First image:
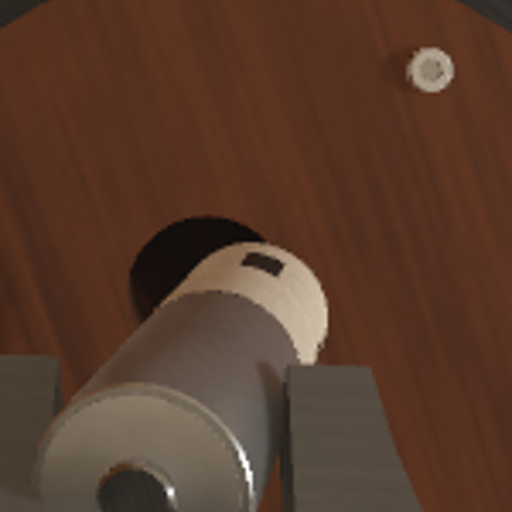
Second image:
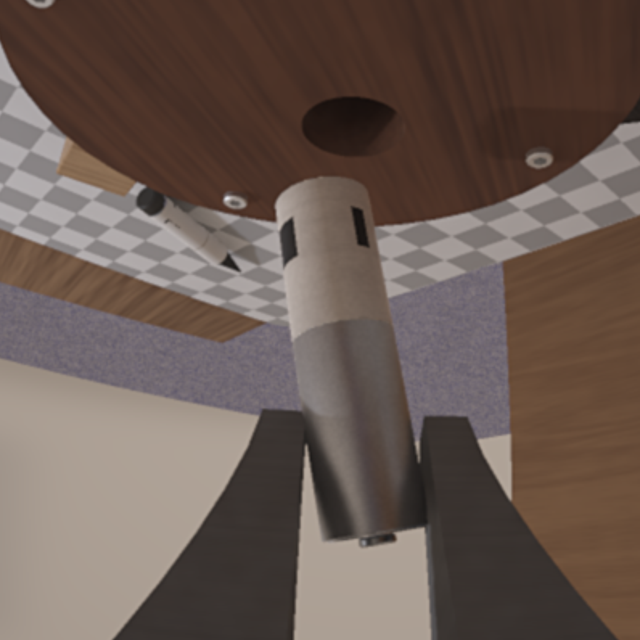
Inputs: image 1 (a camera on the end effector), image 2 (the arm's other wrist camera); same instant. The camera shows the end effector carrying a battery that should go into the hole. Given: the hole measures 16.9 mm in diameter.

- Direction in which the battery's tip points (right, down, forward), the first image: [0.15, -0.26, 0.95]
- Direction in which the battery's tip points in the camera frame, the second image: [-0.17, -0.89, 0.42]
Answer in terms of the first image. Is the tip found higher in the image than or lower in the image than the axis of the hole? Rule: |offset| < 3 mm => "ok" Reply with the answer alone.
ok
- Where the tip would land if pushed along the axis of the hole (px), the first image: (247, 288)
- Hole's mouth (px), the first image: (207, 295)
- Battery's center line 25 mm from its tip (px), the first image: (208, 386)
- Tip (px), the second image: (322, 200)
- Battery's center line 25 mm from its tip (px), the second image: (346, 355)
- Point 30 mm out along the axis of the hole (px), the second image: (345, 302)
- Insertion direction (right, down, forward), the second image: [0.02, -0.90, 0.43]
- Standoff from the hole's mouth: 0.0131 m
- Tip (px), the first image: (253, 315)
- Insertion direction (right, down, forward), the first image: [-0.04, -0.26, 0.97]
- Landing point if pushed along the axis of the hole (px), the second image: (327, 130)
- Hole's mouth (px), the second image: (353, 128)
